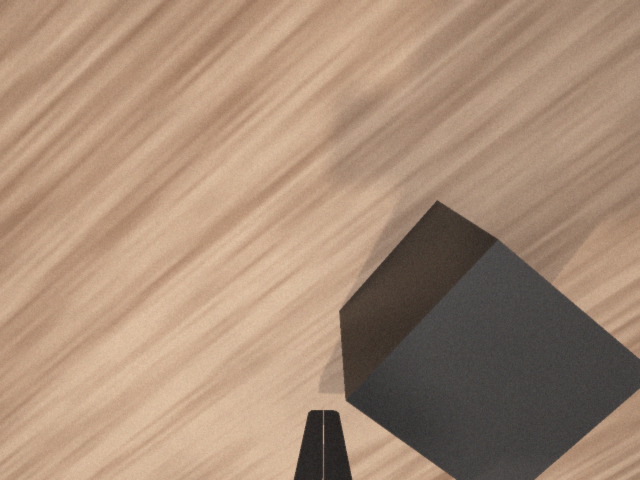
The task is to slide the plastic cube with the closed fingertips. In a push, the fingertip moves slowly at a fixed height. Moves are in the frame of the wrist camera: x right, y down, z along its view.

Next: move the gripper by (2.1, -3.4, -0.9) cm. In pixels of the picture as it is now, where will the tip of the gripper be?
(395, 310)

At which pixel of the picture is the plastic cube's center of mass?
(464, 335)

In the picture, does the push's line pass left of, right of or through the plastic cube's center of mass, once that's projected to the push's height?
Left of it

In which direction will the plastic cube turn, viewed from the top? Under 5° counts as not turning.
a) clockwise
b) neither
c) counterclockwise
a
